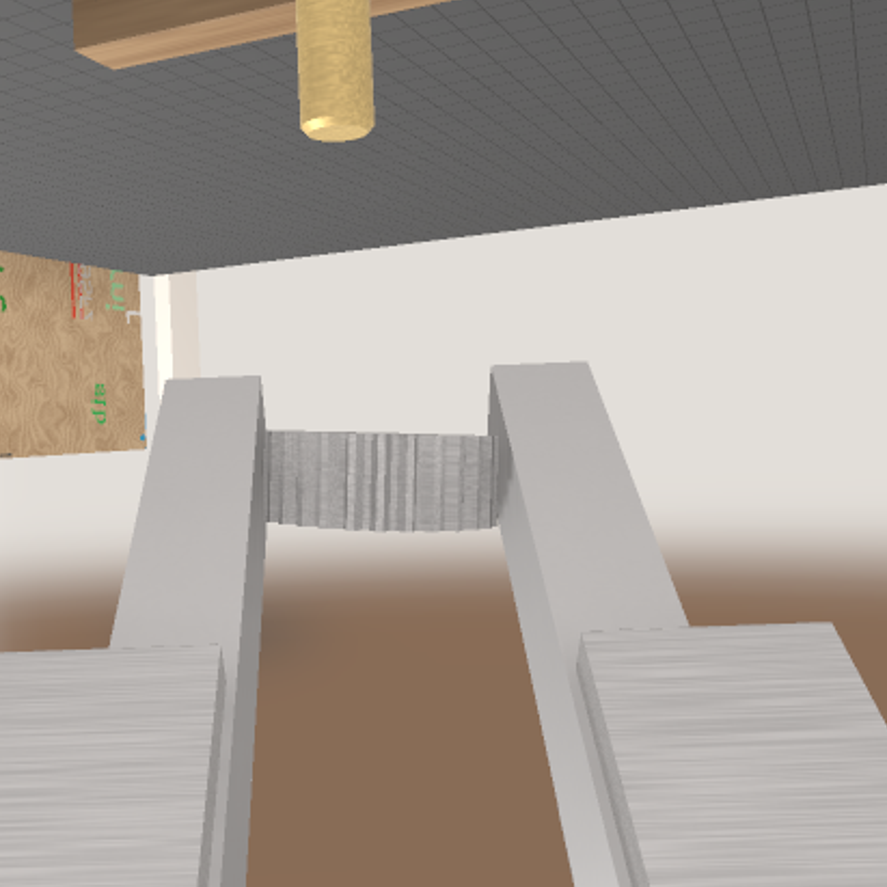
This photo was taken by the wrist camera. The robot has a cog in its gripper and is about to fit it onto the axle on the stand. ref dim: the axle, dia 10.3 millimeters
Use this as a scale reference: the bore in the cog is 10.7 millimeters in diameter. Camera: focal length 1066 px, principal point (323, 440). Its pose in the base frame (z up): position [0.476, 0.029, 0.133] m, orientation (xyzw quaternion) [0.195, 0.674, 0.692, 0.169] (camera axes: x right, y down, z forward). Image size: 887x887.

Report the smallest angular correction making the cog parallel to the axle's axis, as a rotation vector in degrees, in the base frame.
[-2, -3, 0]
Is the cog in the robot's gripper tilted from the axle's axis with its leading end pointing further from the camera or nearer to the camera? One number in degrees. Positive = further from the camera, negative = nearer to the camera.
0
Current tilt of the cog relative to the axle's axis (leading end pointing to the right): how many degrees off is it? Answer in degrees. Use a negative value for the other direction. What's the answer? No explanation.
+4
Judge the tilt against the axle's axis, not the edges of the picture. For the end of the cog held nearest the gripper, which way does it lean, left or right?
left
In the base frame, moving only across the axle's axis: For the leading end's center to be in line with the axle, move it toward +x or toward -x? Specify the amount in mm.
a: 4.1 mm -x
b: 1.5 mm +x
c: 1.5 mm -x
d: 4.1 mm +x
d
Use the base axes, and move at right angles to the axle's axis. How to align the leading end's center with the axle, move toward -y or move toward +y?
-y
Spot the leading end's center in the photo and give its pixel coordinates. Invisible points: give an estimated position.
(380, 433)
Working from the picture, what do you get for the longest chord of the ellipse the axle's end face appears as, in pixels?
60 px
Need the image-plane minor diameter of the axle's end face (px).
16 px
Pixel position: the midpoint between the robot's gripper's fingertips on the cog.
(376, 413)
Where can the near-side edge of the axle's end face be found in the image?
(337, 125)
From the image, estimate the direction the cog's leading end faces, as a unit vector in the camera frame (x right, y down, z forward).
[0.02, -1.00, -0.01]
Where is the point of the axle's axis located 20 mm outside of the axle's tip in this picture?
(343, 277)
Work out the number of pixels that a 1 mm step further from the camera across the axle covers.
2.0
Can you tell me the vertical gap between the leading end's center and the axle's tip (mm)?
41.9 mm
